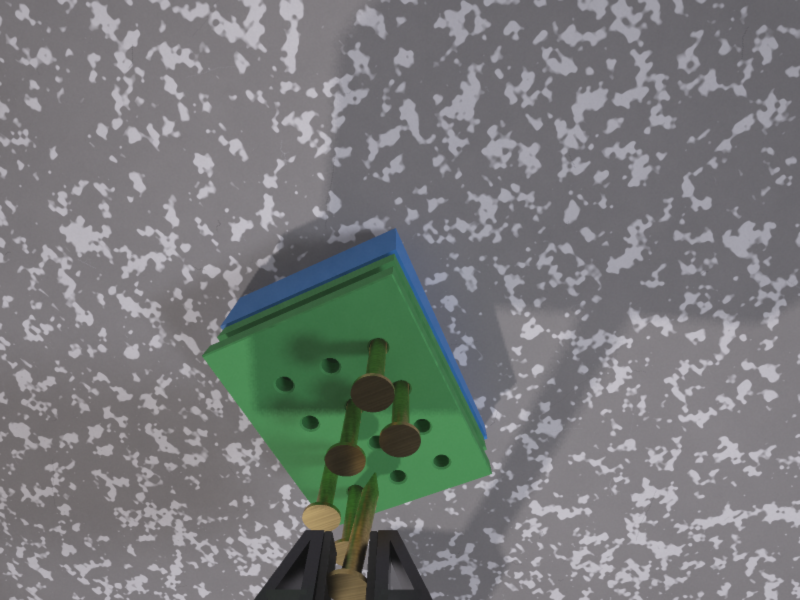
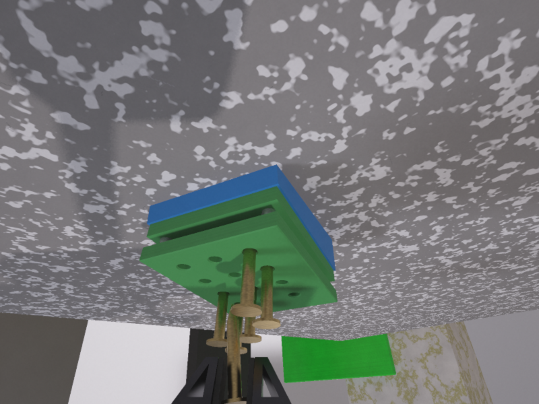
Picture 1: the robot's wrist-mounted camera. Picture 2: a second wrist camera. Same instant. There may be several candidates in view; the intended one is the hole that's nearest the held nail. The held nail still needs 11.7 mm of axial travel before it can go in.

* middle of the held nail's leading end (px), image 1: (375, 473)
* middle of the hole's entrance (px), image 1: (377, 443)
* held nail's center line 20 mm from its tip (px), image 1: (359, 538)
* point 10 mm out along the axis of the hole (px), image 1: (374, 468)
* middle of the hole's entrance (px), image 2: (235, 275)
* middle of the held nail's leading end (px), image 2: (232, 304)
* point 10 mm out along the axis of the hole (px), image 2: (233, 300)
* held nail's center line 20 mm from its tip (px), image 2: (233, 362)
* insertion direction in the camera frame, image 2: [0.00, -0.78, 0.62]
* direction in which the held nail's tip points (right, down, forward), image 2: [-0.11, -0.78, 0.62]
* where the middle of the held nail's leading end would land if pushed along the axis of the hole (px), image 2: (234, 275)
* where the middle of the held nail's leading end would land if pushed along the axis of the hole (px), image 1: (377, 443)
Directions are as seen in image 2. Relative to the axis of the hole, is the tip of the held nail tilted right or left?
left
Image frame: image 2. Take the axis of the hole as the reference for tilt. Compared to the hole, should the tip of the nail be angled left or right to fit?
Right.
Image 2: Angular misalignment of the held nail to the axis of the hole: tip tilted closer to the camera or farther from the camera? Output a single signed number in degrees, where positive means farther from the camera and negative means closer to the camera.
1
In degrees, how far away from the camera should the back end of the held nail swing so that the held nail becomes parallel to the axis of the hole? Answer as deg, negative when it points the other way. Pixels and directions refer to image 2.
1
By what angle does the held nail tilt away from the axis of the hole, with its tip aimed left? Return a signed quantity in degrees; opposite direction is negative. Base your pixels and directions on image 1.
-7
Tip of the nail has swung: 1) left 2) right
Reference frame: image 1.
2
